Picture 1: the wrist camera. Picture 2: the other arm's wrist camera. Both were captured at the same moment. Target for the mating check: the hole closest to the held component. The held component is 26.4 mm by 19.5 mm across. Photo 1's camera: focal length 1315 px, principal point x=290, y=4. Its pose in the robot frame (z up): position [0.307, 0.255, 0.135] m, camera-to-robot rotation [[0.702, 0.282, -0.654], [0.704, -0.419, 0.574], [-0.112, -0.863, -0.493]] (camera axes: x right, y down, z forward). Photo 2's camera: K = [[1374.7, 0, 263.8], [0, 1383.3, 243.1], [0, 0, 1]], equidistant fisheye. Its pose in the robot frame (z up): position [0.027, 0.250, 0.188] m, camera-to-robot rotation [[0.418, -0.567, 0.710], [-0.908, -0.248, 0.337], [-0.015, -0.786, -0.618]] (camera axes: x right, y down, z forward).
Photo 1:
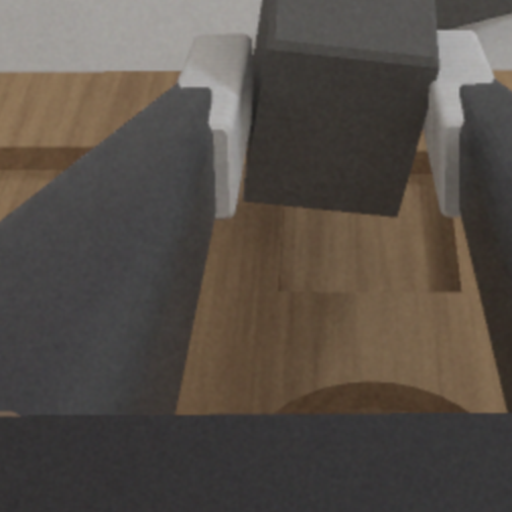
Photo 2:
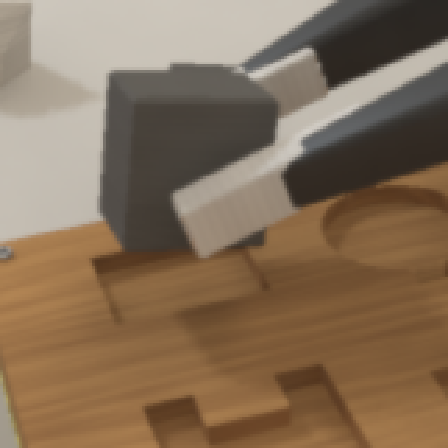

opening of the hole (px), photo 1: x=367, y=216
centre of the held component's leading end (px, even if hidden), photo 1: x=320, y=136
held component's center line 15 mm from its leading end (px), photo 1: x=337, y=55
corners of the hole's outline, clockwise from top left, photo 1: x=286, y=150, x=445, y=150, x=461, y=292, x=277, y=291
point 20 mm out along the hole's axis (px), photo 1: x=368, y=95
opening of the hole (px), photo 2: x=178, y=273
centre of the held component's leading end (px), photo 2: x=179, y=232
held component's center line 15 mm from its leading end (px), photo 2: x=186, y=154
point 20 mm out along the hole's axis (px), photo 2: x=169, y=184
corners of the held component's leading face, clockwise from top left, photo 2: x=103, y=216, x=228, y=213, x=258, y=248, x=126, y=252
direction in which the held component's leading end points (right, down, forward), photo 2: [-0.10, 0.93, 0.36]
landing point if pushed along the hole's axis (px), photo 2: x=185, y=291
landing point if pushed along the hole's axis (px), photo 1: x=322, y=214
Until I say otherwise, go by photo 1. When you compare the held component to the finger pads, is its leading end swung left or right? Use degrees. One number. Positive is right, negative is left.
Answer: -9
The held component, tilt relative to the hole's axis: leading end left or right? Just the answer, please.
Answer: left
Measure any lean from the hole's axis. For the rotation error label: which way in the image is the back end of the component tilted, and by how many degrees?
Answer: Right, 9°
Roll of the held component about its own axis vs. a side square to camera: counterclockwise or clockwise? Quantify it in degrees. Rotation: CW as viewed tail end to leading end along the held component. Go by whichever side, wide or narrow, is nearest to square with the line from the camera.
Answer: 8° counterclockwise
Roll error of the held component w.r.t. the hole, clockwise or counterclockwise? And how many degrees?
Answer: 1° counterclockwise
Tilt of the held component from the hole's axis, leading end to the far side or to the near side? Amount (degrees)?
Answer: 12° to the far side
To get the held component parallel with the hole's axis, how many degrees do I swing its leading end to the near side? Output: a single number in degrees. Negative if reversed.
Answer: 12
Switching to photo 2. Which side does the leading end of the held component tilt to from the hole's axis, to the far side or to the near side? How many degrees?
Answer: 11° to the near side
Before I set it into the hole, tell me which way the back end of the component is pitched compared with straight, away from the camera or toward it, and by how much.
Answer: Away from the camera by 11°
